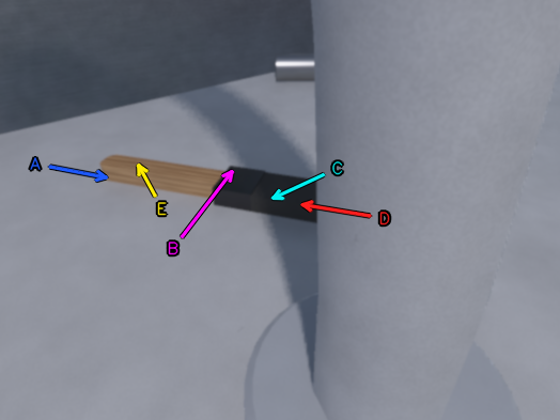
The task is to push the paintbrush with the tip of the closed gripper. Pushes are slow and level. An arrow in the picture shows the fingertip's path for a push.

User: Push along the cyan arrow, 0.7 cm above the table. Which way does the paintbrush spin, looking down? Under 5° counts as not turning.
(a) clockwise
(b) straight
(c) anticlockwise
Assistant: a
